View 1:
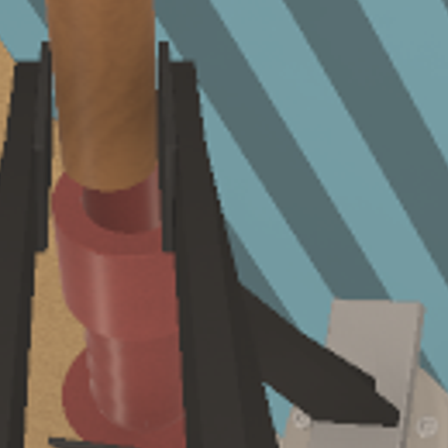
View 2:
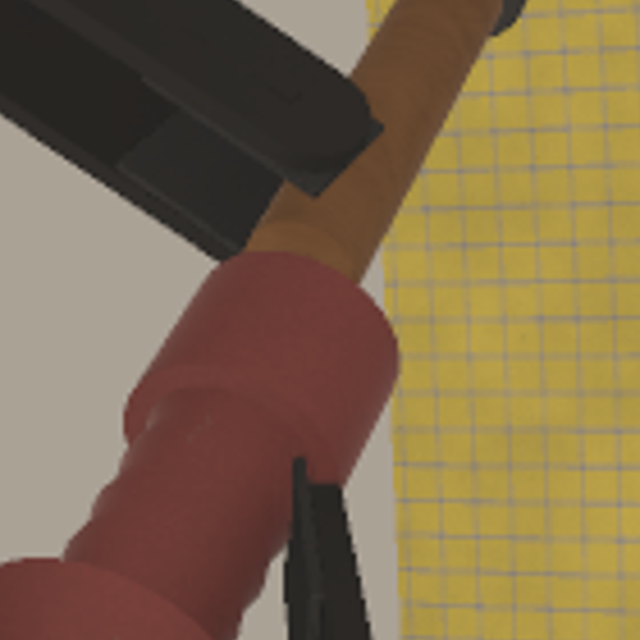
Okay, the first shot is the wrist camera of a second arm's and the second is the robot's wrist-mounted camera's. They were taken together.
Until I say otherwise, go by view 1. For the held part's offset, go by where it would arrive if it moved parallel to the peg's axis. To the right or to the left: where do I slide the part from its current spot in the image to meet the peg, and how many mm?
To the left, 2.5 mm
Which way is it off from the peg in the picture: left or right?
Right
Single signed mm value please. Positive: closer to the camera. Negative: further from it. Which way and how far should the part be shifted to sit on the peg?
3.1
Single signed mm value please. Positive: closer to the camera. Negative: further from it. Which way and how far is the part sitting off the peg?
-3.1
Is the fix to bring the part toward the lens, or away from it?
Toward the lens, 3.1 mm.
